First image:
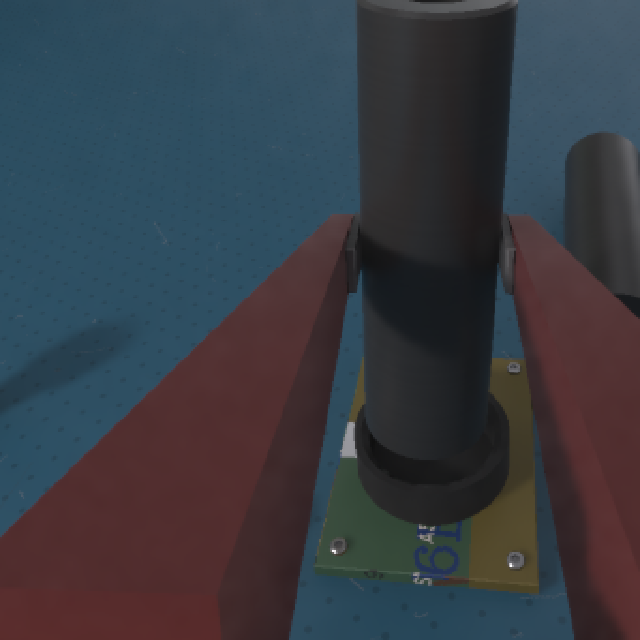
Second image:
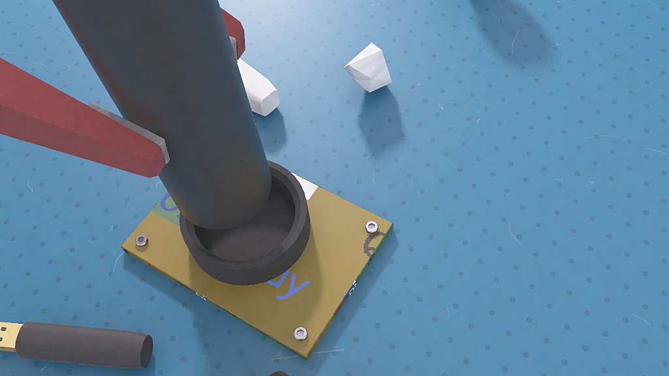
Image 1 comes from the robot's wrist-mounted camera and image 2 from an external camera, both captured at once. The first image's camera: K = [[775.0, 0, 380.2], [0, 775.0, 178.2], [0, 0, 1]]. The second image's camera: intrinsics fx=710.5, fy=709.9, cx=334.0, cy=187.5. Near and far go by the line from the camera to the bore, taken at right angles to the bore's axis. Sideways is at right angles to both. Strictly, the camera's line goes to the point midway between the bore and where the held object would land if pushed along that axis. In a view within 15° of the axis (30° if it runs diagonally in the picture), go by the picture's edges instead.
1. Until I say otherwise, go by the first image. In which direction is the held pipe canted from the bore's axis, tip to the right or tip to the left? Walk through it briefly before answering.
Tip at (425, 412)
50 mm back along its center line: (429, 253)
If it were straight, that would be at (415, 257)
The difference has a component of 14.8 px to the right
At about 4.28 px/mm, that's 14.8 / 4.28 = 3.5 mm
Its rear end leans asin(3.5 / 50) = 4° that way, so its tip points to the left
=> left
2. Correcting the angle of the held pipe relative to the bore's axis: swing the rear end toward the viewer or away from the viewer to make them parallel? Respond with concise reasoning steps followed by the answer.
If it were straight, the held pipe would be seen about 44° from end-on
It's seen about 46° from end-on
Its rear end leans 46 - 44 = 2° away from the viewer, so its tip points toward the viewer
=> toward
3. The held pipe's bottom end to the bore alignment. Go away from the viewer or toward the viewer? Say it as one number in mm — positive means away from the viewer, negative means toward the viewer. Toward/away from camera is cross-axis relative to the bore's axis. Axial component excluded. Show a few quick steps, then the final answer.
The first image: tip at (425, 412), bore at (430, 428)
The second image: tip at (222, 184), bore at (242, 211)
Let g be the gap along the axis, d the offset away from the first image's camera, and s the offset to the right in the first image
s ≈ -1.1 mm
In the first image it looks 4.0 mm out along the axis: 0.68 g + 0.73 d = 4.0
In the second image it looks 10.4 mm out along the axis: 0.53 g - 0.6 d - 0.6 s = 10.4
Solving: g = 12.0 mm, d = -5.7 mm
=> 5.7
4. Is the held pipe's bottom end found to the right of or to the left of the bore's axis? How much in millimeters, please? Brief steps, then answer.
Tip at (425, 412), bore at (430, 428)
Gap along the axis ≈ 12.0 mm
Pushed straight in, it lands at (428, 444)
Its miss has a component of 3.9 px to the left
Scale that way ≈ 3.63 px/mm
Offset = 3.9 / 3.63 = 1.1 mm
=> left, 1.1 mm
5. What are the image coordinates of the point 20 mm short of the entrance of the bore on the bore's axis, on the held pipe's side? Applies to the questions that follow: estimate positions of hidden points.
(427, 374)
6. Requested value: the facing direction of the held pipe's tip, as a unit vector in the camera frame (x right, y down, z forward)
[0.01, 0.89, 0.46]
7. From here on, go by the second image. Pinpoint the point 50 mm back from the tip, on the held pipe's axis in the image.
(183, 96)
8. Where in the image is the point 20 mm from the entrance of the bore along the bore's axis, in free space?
(231, 179)
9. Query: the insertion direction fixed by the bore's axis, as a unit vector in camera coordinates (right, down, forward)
[0.07, 0.53, 0.85]
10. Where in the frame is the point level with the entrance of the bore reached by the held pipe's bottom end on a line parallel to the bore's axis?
(229, 203)
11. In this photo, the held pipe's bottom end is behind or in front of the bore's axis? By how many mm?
behind, 4.8 mm
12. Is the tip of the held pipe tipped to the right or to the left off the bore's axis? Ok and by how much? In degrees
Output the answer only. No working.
right, 1°
